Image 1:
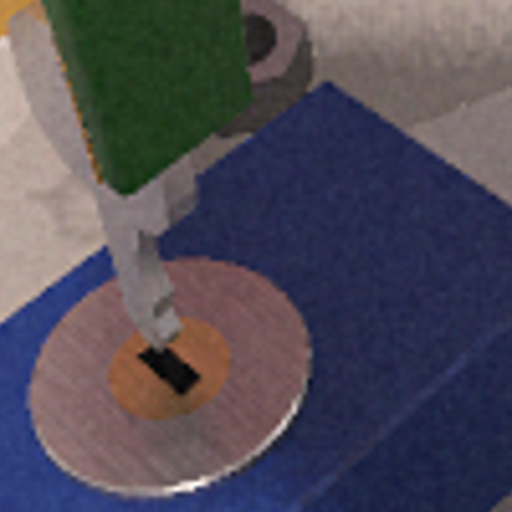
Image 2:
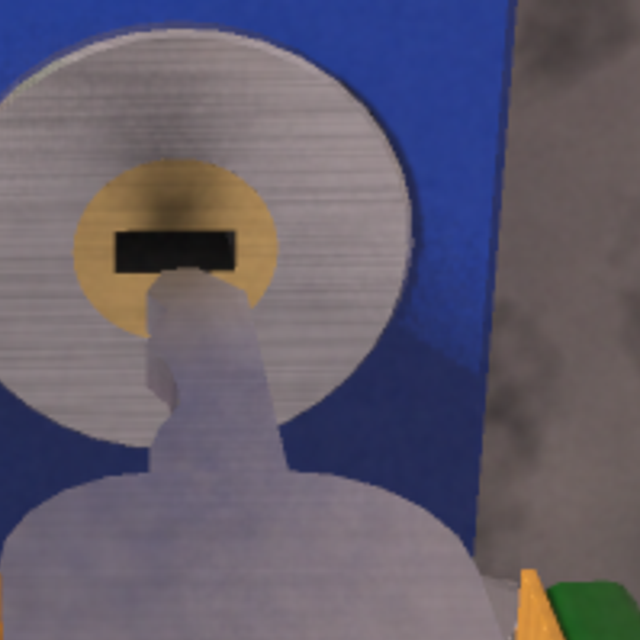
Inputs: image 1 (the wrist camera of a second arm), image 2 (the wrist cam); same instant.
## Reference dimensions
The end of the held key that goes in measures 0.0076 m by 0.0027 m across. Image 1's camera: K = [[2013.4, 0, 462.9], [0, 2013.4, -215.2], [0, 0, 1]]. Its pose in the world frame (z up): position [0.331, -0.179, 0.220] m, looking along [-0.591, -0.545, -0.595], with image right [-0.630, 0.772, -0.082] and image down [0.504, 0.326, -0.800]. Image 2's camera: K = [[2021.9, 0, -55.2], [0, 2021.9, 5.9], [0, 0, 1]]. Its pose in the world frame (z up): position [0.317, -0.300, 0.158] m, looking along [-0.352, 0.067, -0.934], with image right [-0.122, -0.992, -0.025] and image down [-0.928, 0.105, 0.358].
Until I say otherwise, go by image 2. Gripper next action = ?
It's lined up and straight, so push it straight in.
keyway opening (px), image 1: (169, 367)
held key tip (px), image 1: (162, 339)
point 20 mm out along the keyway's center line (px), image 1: (137, 247)
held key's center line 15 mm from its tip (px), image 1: (138, 248)
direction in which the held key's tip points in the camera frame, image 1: [0.08, 0.80, 0.60]
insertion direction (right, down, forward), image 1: [0.08, 0.80, 0.59]
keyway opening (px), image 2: (175, 251)
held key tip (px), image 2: (181, 288)
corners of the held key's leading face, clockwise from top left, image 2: (163, 269), (199, 269), (198, 306), (163, 307)
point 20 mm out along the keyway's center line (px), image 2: (203, 416)
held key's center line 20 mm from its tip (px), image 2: (211, 465)
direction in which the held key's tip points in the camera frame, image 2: [0.02, -0.36, 0.93]
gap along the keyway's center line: 5 mm
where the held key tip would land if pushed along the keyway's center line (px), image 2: (174, 252)
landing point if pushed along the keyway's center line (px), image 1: (170, 367)
